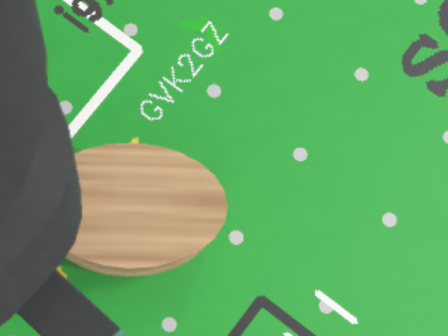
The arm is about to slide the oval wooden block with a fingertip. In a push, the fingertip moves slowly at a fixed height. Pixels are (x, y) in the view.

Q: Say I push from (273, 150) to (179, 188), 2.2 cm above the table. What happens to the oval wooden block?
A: It slides along with almost no turn.
